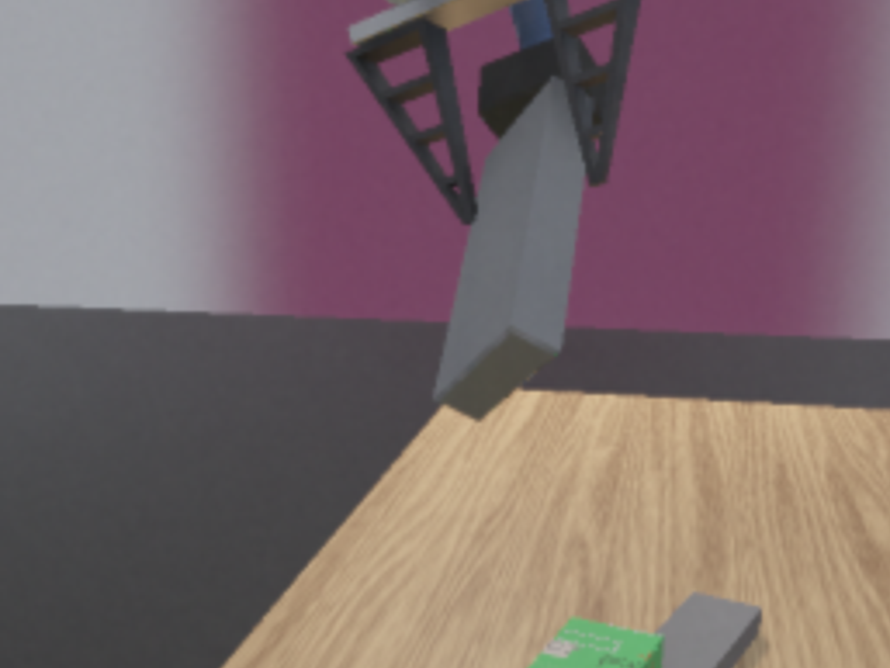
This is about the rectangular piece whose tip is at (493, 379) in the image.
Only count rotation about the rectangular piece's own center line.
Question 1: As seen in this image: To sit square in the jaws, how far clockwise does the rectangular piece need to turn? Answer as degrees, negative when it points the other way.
31
